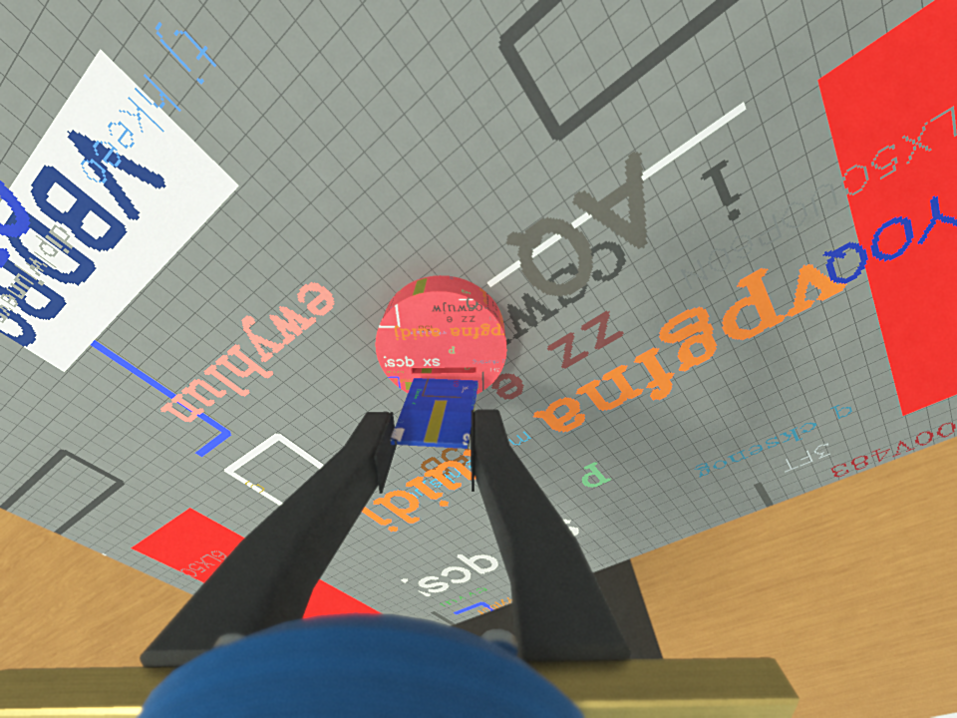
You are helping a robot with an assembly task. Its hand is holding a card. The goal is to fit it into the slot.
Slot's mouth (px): (443, 370)
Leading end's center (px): (445, 381)
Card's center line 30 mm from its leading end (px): (430, 439)
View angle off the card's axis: 38 degrees
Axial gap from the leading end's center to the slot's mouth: 0.5 cm
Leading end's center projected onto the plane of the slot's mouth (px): (446, 373)
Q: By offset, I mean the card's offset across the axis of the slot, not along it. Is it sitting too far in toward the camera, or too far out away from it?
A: Too far out away from it
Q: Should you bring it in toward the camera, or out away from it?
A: In toward the camera
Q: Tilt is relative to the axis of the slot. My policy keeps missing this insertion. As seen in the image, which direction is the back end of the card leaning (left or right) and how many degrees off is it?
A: Left, 6 degrees
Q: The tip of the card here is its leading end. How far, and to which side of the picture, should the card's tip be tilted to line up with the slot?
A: 6° to the left
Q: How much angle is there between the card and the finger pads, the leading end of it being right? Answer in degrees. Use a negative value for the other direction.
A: +6
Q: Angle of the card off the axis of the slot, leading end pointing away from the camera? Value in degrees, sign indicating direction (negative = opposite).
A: -1
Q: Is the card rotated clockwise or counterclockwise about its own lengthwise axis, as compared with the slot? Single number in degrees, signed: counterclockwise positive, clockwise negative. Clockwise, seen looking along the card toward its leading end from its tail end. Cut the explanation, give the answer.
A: 0
